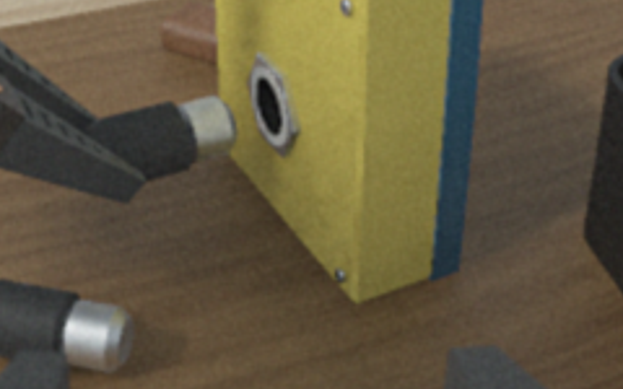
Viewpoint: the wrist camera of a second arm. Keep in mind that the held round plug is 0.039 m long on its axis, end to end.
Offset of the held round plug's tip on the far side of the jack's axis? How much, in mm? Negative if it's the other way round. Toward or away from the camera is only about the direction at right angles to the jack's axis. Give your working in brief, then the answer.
Tip at [228, 122], jack at [268, 106]
Gap along the axis ≈ 8.9 mm
Pushed straight in, it lands at [259, 114]
Its miss has a component of 10.7 px away from the camera
Scale that way ≈ 1.41 px/mm
Offset = 10.7 / 1.41 = 7.6 mm
Answer: 7.6
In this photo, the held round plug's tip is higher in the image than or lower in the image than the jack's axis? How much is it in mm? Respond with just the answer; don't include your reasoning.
lower, 1.4 mm
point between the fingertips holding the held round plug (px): [118, 164]
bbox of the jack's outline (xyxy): [255, 76, 282, 135]
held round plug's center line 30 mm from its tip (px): [118, 151]
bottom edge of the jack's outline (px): [276, 136]
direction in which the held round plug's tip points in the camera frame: [0.92, -0.19, 0.35]
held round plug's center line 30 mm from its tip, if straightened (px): [118, 151]
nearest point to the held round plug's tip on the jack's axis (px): [236, 114]
